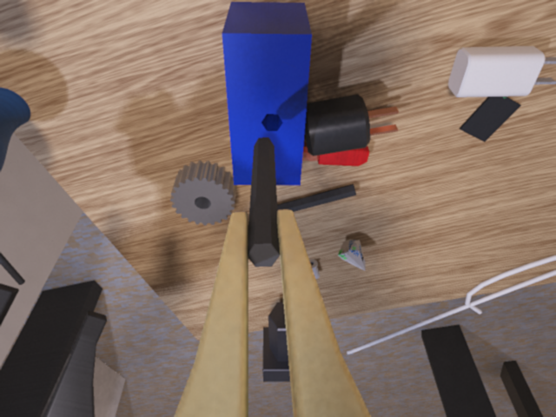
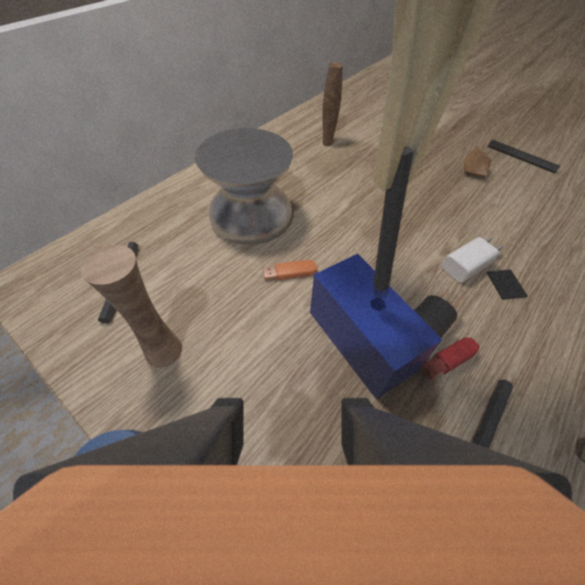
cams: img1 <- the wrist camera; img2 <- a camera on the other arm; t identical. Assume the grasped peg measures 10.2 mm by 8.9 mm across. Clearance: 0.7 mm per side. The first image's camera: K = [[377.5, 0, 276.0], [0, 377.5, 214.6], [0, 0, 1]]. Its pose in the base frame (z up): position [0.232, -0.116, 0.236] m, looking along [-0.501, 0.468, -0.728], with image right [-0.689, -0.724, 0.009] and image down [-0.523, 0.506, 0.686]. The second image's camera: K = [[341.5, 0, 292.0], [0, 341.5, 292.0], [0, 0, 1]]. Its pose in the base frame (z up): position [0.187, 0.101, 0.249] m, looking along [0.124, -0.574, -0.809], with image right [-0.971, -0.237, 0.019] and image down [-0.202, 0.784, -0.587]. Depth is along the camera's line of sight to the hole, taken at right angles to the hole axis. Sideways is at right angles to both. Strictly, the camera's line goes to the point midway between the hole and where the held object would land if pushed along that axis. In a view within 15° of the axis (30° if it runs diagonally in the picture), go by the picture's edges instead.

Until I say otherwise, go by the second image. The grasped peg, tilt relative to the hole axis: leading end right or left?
right
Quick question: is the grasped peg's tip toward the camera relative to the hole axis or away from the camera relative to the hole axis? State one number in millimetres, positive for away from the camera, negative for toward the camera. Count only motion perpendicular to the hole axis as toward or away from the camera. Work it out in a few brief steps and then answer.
The second image: leading end at [380, 286], hole at [378, 304]
The first image: leading end at [264, 145], hole at [272, 122]
Let g be the gap along the axis, d the offset away from the second image's camera, and s the offset to the right in the second image
s ≈ -2.6 mm
In the second image it looks 11.6 mm out along the axis: 0.6 g + 0.8 d + 0.01 s = 11.6
In the first image it looks 11.2 mm out along the axis: 0.49 g - 0.47 d + 0.73 s = 11.2
Solving: g = 23.7 mm, d = -3.2 mm
Answer: -3.2
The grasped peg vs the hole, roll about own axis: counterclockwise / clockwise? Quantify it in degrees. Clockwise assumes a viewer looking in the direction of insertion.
counterclockwise, 1°
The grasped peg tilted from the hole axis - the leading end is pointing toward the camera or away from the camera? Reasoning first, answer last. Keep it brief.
Leading end at [380, 286]
50 mm back along its center line: [391, 218]
If it were straight, that would be at [402, 228]
The difference has a component of 7.2 px away from the camera
At about 1.27 px/mm, that's 7.2 / 1.27 = 5.7 mm
Its back end leans asin(5.7 / 50) = 7° that way, so its leading end points toward the camera
Answer: toward
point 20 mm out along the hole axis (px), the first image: [272, 142]
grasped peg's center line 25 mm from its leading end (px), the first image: [263, 167]
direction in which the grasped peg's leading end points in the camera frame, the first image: [-0.03, -0.54, 0.84]
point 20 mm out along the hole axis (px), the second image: [384, 287]
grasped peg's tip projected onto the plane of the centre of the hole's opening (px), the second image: [373, 306]
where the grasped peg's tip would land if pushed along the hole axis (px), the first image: [264, 121]
